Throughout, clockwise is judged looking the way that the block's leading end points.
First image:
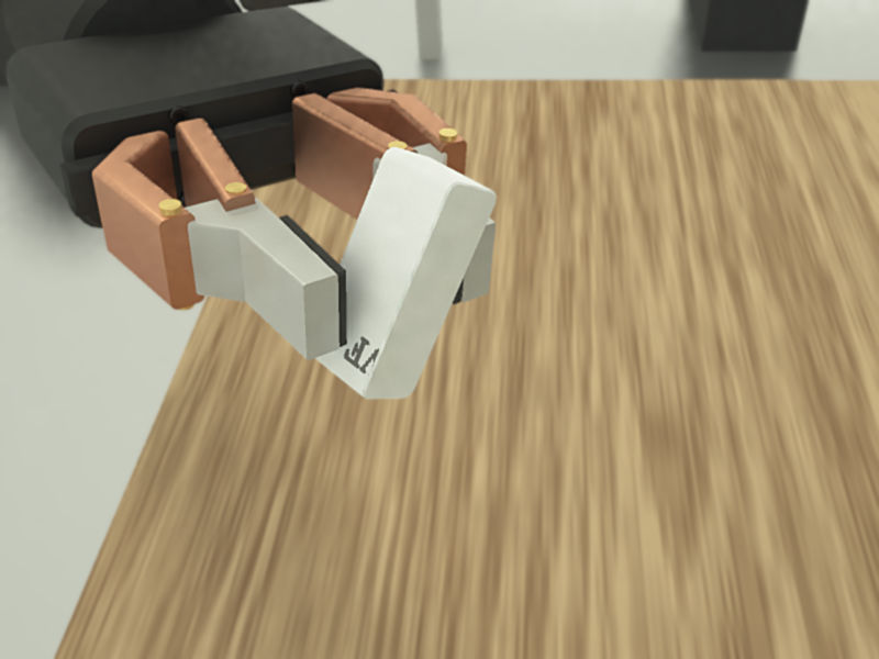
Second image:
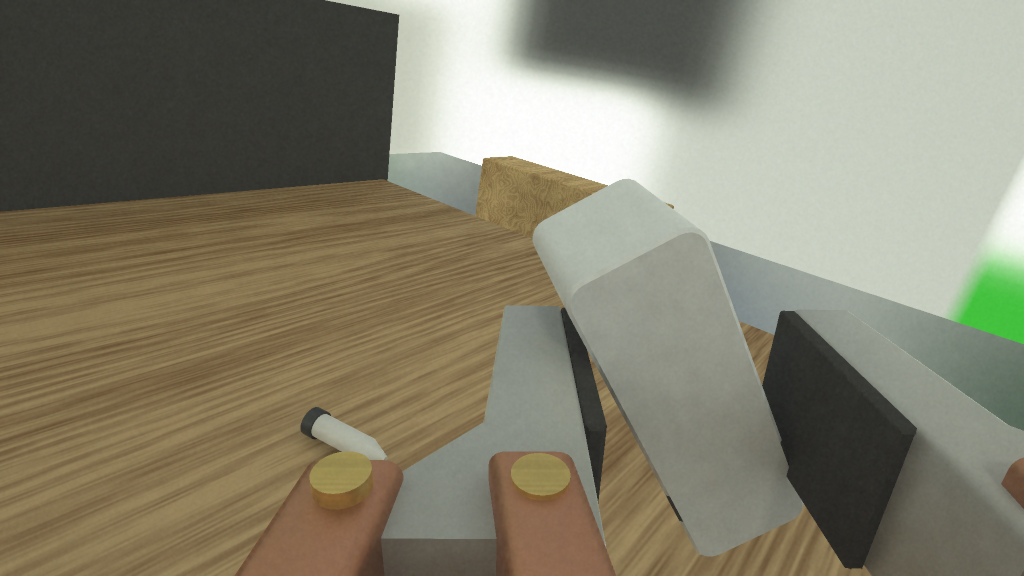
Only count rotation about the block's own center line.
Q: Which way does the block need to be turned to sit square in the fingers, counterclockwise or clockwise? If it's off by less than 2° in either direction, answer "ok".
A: clockwise
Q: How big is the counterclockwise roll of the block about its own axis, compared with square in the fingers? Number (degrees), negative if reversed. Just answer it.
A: 28
